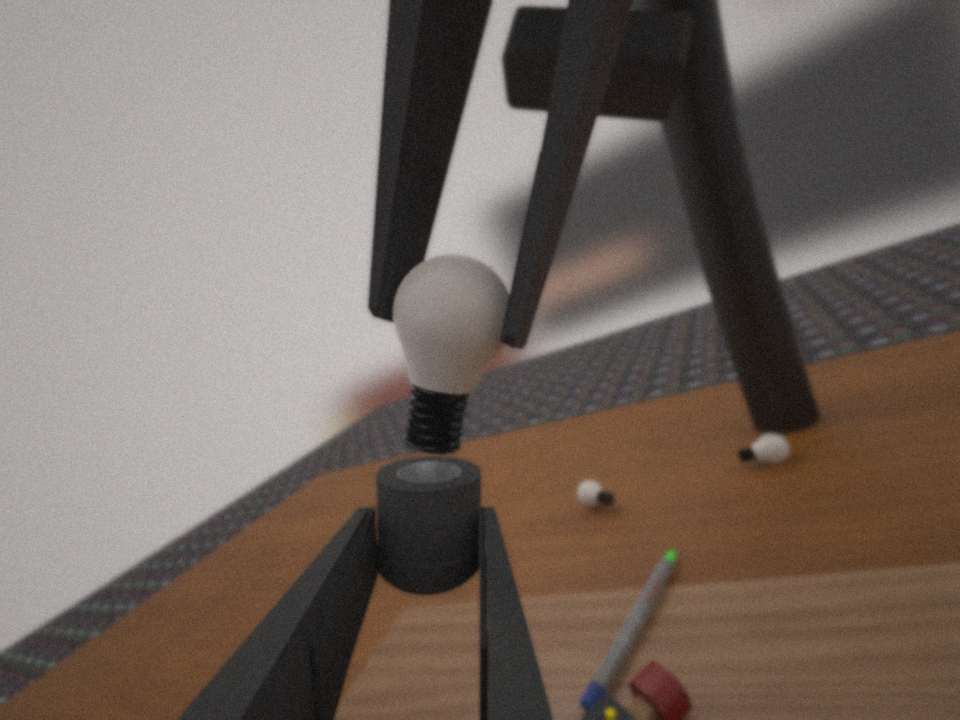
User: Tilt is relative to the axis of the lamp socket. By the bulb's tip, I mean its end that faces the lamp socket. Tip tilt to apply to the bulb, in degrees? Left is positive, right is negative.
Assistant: -9.8°
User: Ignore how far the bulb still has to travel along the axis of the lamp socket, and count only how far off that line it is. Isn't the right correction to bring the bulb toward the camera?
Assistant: No
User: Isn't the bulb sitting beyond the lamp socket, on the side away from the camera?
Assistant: No
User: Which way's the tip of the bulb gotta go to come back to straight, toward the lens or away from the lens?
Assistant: Toward
